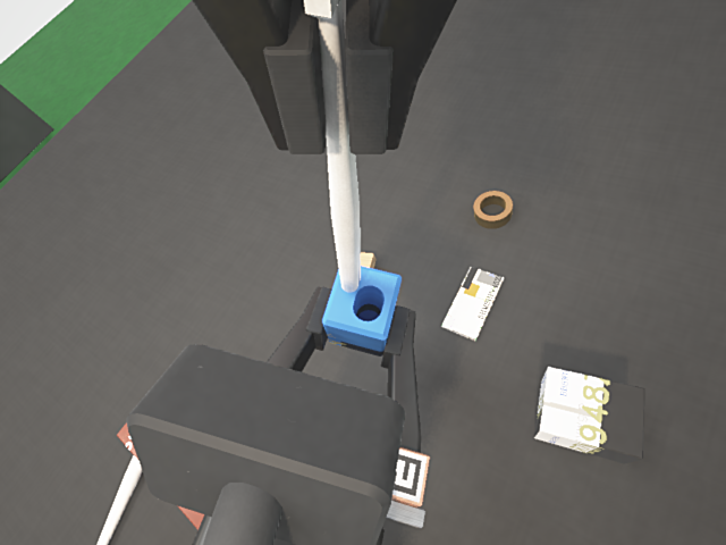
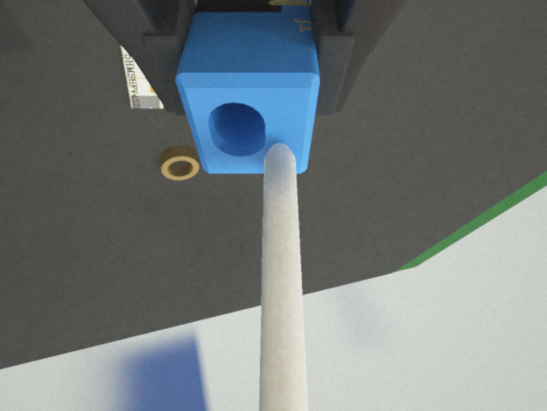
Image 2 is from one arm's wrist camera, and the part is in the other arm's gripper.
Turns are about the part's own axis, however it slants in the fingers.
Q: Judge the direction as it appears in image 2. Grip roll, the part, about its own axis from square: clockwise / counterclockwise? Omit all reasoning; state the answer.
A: Clockwise
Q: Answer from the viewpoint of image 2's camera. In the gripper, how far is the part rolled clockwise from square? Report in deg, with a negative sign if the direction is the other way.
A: 15
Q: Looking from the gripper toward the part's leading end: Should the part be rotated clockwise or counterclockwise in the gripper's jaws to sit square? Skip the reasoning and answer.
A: Counterclockwise
